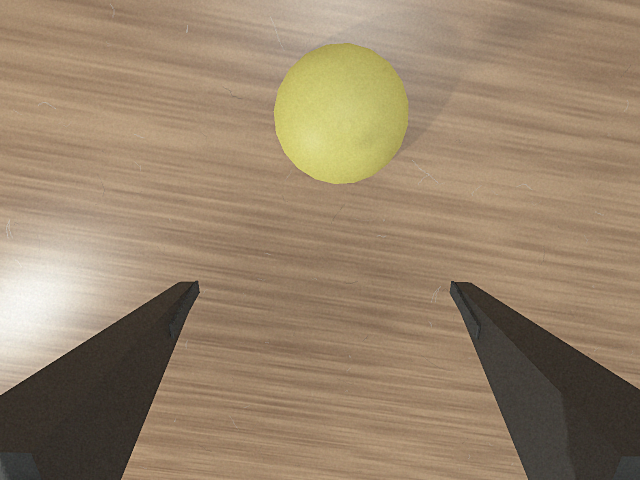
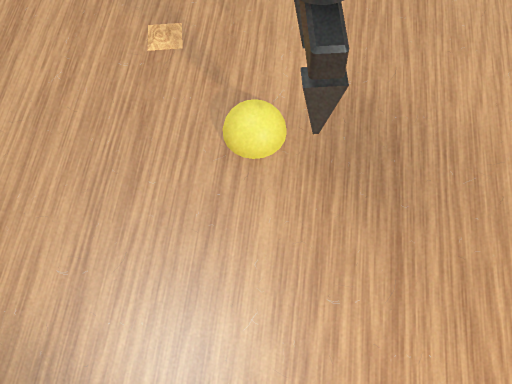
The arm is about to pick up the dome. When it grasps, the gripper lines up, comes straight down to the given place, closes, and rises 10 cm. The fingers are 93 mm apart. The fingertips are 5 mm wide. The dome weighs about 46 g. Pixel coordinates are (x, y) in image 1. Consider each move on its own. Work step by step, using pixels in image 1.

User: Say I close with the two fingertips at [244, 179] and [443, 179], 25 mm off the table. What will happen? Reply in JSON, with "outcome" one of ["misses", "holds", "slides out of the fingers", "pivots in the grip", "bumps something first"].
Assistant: Way in: clear.
Between the pads: nothing. They close 1 mm short of it.
Answer: {"outcome": "misses"}

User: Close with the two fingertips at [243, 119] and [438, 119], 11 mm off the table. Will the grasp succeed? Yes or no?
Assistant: Way in: clear.
The fingers overlap it by 23 mm from their tips.
Width at the pads: 62 mm
Once gripped, the pads press on it about 20° from head-on.
Weight: about 46 g
Center of mass: [341, 119], 0 mm horizontally from the middle of where it's gripped
The pads can hold that.
Answer: Yes
